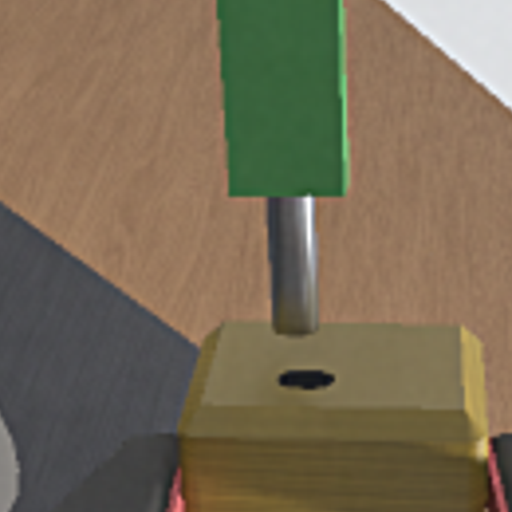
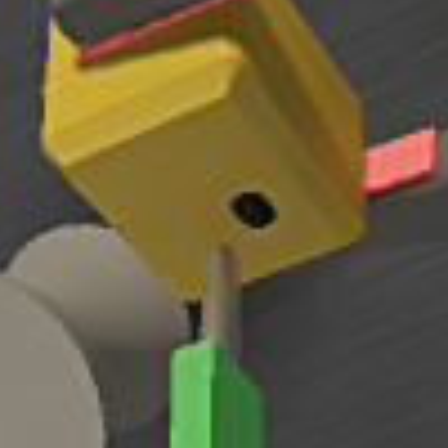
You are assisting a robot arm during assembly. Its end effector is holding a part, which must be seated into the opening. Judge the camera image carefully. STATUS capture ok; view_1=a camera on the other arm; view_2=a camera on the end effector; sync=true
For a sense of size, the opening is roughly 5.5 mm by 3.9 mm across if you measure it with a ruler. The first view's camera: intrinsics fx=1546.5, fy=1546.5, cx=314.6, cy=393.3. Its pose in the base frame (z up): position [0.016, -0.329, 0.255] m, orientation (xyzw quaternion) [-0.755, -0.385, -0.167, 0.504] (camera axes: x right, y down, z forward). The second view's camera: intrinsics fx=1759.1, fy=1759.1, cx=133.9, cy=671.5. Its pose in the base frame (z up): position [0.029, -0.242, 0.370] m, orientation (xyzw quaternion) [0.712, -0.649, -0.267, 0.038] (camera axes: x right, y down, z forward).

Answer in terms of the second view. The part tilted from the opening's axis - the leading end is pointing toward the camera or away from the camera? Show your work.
If it were straight, the part would be seen about 50° from end-on
It's seen about 52° from end-on
Its rear end leans 52 - 50 = 2° away from the camera, so its leading end points toward the camera
=> Toward
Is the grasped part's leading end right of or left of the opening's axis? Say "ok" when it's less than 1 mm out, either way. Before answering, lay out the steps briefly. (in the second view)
Leading end at (221, 256), opening at (253, 210)
Gap along the axis ≈ 3.3 mm
Pushed straight in, it lands at (221, 232)
Its miss has a component of 32.2 px left
Scale that way ≈ 9.46 px/mm
Offset = 32.2 / 9.46 = 3.4 mm
=> Left
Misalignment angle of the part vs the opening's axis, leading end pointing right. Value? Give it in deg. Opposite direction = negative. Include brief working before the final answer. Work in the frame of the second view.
Leading end at (221, 256)
20 mm back along its center line: (218, 415)
If it were straight, that would be at (219, 412)
The difference has a component of 1.4 px left
At about 9.91 px/mm, that's 1.4 / 9.91 = 0.1 mm
Its rear end leans asin(0.1 / 20) = 0° that way
=> 0
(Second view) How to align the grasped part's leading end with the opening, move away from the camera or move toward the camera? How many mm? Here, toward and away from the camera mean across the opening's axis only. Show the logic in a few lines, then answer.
The second view: leading end at (221, 256), opening at (253, 210)
The first view: leading end at (296, 329), opening at (305, 379)
Let g be the gap along the axis, d the offset away from the second view's camera, and s the offset to the right in the second view
s ≈ -3.4 mm
In the second view it looks 4.6 mm out along the axis: 0.75 g + 0.66 d + 0.01 s = 4.6
In the first view it looks -0.9 mm across the axis (right is positive): -0.83 d - 0.56 s = -0.9
Solving: g = 3.2 mm, d = 3.4 mm
=> Toward, 3.4 mm
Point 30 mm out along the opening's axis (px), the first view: (300, 83)
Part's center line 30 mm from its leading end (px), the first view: (282, 32)
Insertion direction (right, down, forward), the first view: [0.01, 0.89, 0.46]
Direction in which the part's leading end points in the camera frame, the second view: [0.04, -0.91, 0.42]
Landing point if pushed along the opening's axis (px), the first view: (296, 358)
